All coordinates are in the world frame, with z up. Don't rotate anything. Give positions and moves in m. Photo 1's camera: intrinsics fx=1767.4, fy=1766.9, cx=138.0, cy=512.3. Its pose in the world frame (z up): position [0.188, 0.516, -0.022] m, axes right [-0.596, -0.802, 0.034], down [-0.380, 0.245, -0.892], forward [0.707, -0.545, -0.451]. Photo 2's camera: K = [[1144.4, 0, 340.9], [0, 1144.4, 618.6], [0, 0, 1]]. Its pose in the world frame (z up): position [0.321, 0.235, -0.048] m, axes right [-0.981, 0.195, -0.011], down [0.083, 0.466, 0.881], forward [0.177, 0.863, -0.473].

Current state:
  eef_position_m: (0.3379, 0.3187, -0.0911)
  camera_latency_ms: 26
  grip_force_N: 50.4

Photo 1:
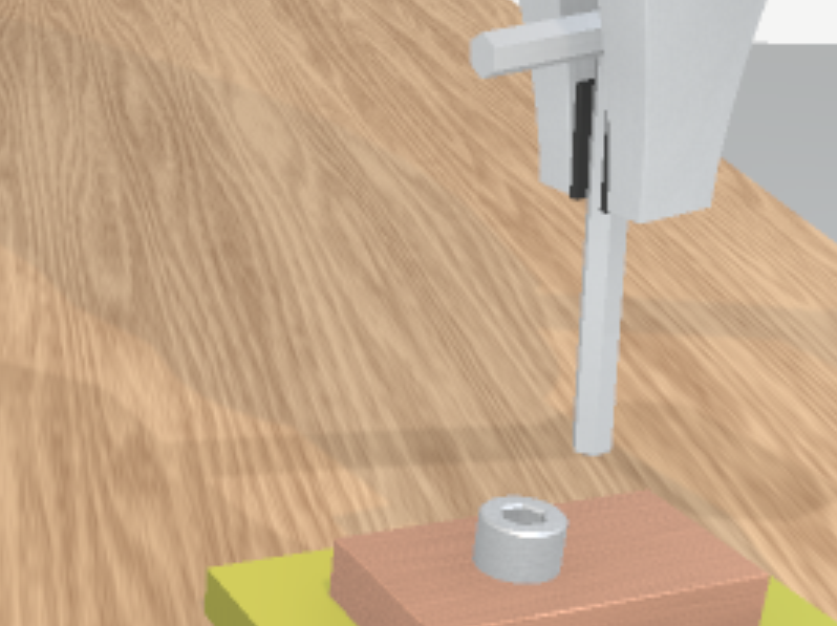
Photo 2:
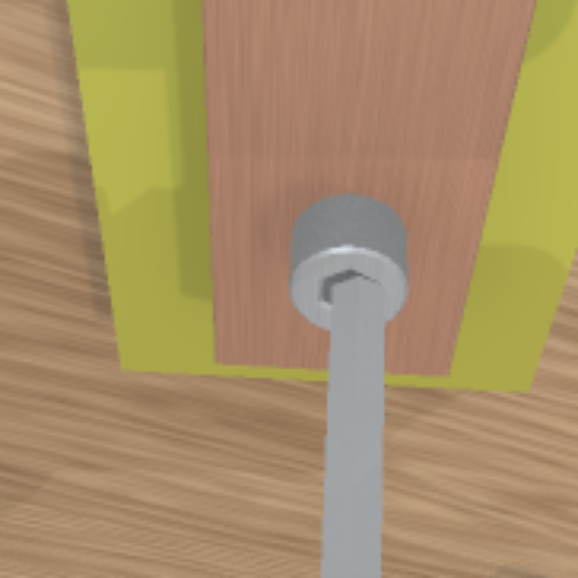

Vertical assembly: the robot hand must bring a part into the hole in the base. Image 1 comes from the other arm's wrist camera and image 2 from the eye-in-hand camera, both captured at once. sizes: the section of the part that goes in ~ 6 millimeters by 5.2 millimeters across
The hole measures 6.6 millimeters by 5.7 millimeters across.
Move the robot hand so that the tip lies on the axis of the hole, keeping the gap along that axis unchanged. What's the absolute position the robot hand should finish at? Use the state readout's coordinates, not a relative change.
(0.3409, 0.3283, -0.0911)
